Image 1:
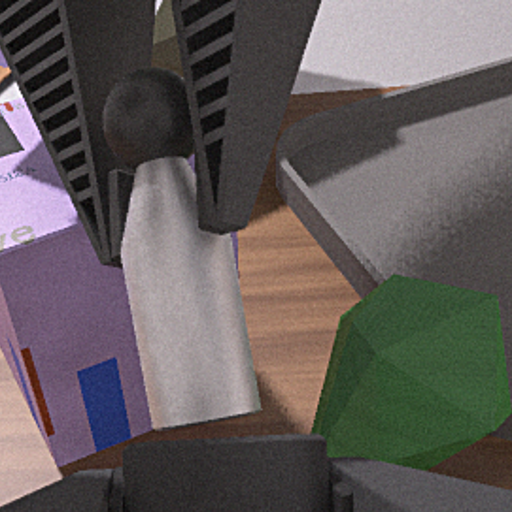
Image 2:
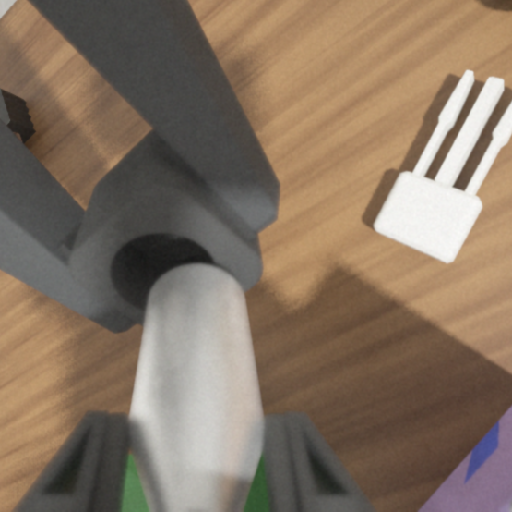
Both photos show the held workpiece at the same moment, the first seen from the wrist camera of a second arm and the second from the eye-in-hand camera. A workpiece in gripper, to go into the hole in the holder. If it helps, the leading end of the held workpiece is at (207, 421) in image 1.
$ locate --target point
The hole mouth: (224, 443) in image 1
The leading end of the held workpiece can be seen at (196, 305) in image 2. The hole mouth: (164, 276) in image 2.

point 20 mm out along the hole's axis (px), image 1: (217, 316)
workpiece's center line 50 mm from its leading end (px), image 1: (151, 114)
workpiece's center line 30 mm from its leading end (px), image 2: (196, 440)
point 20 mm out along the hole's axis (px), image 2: (155, 362)
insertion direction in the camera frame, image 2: [0.00, -0.60, 0.80]
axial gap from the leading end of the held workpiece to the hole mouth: 4.2 mm
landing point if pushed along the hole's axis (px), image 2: (197, 289)
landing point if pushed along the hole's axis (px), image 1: (208, 447)
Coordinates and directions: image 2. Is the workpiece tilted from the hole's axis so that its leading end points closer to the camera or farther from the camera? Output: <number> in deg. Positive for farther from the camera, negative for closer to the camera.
10.0
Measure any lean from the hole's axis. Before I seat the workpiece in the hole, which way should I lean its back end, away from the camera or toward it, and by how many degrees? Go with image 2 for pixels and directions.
Away from the camera, by 10.0 degrees.
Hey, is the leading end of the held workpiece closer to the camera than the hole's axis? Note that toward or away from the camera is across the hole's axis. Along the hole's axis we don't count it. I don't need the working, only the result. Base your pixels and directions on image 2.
no
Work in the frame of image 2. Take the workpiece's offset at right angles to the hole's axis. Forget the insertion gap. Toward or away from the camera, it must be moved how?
Toward the camera
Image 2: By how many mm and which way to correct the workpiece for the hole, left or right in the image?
6.4 mm left
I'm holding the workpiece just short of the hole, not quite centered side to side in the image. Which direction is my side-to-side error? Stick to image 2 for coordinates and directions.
Rightward.
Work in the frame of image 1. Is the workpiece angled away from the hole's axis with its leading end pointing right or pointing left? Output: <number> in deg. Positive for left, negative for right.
-6.9
